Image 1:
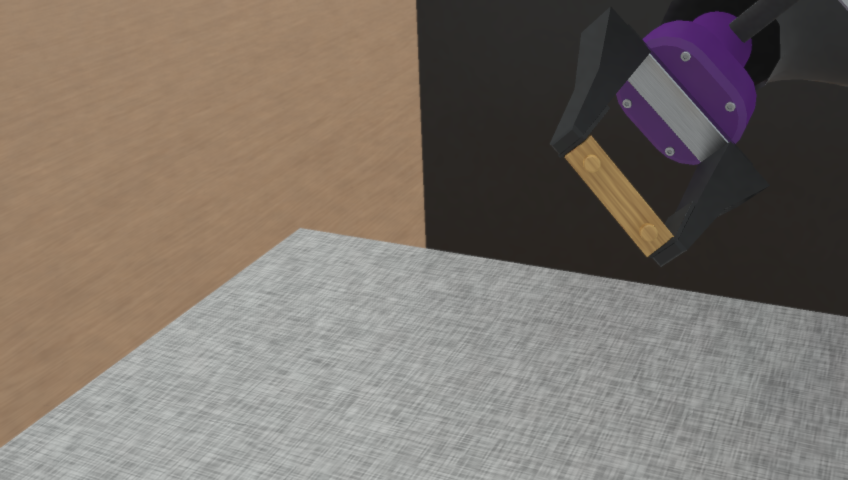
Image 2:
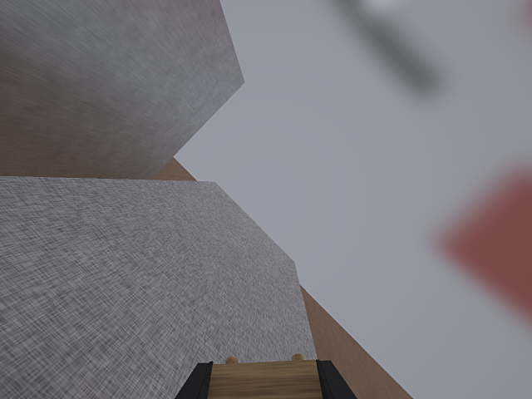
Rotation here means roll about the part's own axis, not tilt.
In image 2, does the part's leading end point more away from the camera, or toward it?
away

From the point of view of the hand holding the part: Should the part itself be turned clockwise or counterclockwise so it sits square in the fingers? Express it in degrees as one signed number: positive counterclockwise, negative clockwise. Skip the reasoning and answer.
-3
